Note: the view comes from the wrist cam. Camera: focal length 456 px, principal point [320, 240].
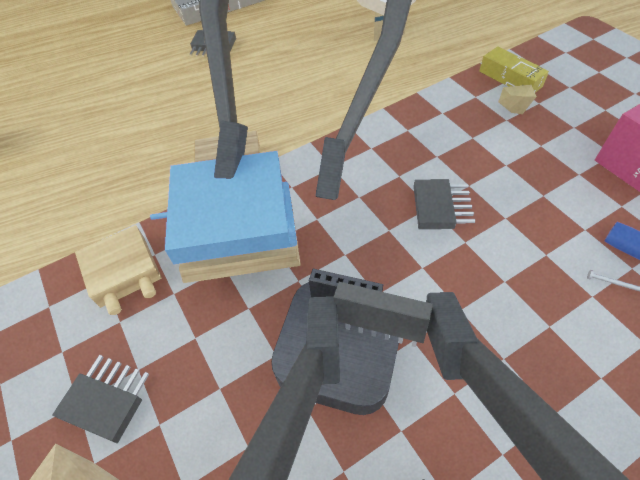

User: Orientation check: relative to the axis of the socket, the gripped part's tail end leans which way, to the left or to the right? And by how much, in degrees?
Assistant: left, 2 deg

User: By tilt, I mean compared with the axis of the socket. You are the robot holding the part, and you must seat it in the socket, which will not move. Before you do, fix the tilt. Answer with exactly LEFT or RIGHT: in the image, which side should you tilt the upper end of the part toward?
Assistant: RIGHT

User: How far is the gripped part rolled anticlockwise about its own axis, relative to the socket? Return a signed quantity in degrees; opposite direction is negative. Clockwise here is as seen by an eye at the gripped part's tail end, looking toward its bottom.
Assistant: -1

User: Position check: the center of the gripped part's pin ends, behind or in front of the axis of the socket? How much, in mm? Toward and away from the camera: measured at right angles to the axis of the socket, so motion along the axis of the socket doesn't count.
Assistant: in front, 27.1 mm

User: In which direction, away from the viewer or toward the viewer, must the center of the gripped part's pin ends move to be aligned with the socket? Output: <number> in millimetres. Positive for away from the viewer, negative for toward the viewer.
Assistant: 27.1

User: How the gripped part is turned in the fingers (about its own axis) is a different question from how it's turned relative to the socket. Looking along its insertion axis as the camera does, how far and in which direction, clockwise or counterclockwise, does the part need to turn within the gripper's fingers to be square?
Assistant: It needs to turn 19° counterclockwise in the fingers.

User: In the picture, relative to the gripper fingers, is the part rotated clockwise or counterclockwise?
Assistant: It's rotated clockwise.

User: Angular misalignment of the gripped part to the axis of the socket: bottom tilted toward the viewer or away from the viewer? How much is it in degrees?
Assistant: away, 1 deg
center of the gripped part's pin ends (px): [380, 336]
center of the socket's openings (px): [345, 281]
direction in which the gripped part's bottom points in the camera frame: [0.09, 0.56, 0.82]
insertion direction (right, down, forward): [0.05, 0.57, 0.82]
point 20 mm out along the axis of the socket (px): [345, 256]
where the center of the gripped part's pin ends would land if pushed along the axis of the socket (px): [379, 343]
